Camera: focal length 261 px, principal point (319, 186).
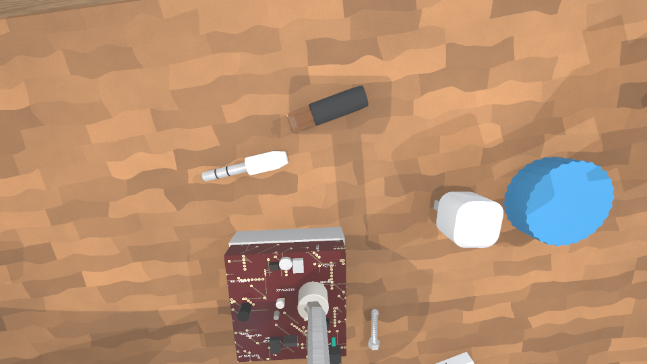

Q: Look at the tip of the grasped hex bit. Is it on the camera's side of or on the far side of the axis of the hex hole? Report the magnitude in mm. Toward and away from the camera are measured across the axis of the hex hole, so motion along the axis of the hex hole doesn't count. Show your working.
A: Leading end at (316, 312), hex hole at (313, 308)
Gap along the axis ≈ 6.2 mm
Pushed straight in, it lands at (316, 305)
Its miss has a component of 3.2 px towards the camera
Scale that way ≈ 1.52 px/mm
Offset = 3.2 / 1.52 = 2.1 mm
So: 2.1 mm to the camera's side
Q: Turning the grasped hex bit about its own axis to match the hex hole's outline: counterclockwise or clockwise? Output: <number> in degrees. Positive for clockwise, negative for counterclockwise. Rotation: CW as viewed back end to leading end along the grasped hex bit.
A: 0
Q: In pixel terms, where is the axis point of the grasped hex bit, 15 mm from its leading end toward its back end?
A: (317, 334)
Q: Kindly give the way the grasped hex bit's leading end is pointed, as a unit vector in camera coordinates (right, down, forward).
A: [-0.04, -0.24, 0.97]
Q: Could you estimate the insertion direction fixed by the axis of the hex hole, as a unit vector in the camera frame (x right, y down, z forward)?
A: [-0.04, -0.24, 0.97]
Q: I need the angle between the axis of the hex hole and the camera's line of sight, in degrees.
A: 39
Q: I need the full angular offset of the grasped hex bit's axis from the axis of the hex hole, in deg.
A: 0
